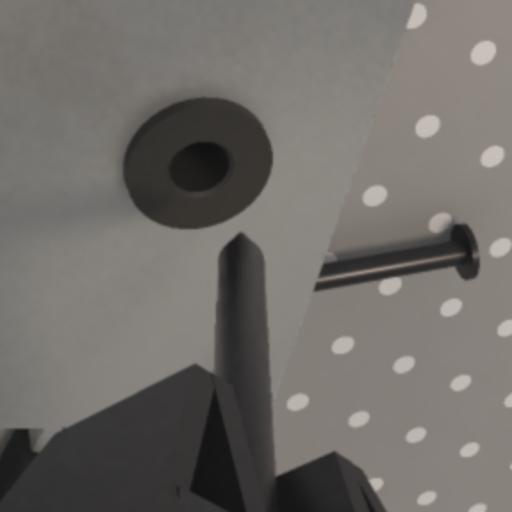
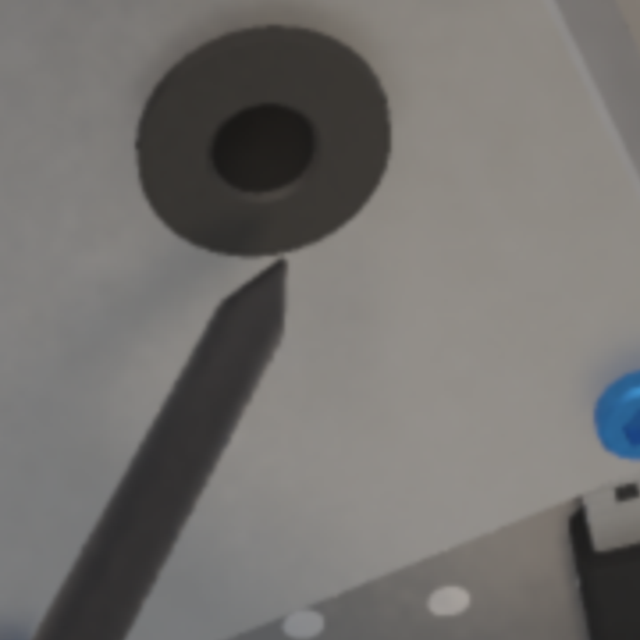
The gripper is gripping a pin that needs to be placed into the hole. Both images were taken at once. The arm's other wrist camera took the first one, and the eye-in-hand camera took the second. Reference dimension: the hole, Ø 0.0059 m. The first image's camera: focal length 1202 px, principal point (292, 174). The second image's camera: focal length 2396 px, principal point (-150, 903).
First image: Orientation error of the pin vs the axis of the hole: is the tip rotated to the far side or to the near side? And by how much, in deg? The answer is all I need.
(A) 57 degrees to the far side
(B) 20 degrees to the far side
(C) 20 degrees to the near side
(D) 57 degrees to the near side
B
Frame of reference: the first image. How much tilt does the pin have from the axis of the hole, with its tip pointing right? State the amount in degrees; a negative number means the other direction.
8
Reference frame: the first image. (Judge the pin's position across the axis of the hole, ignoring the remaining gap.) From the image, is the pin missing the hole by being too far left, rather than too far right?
No
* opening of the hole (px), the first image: (200, 169)
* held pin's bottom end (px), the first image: (241, 234)
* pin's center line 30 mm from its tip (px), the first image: (242, 409)
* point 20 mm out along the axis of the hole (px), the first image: (255, 305)
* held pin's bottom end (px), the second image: (282, 262)
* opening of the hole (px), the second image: (263, 153)
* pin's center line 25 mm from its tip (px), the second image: (123, 556)
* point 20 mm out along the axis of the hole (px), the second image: (290, 383)
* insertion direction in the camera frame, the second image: [0.04, -0.79, 0.61]
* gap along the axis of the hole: 11.6 mm
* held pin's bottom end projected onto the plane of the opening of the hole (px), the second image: (267, 135)
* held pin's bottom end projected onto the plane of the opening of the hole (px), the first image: (210, 161)
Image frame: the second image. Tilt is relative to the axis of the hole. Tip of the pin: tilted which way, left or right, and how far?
21° to the right
